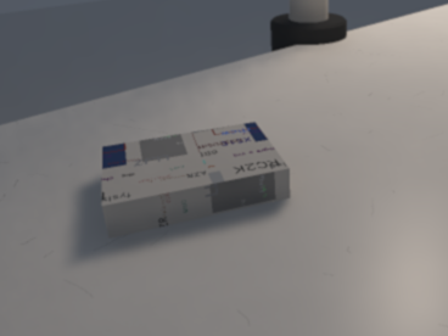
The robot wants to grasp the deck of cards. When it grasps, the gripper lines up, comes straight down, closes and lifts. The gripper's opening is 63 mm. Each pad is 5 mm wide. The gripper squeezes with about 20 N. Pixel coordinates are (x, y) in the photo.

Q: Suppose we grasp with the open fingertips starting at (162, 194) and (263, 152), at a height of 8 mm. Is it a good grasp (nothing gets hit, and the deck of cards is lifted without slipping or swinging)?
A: No
